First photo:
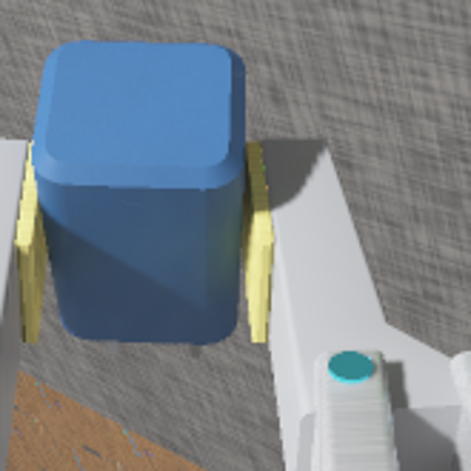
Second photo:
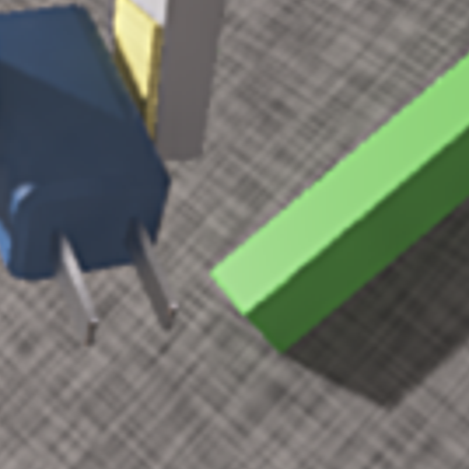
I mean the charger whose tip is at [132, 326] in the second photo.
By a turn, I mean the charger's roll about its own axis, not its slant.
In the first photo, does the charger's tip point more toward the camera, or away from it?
away
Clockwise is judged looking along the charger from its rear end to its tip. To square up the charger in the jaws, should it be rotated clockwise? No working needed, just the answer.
no
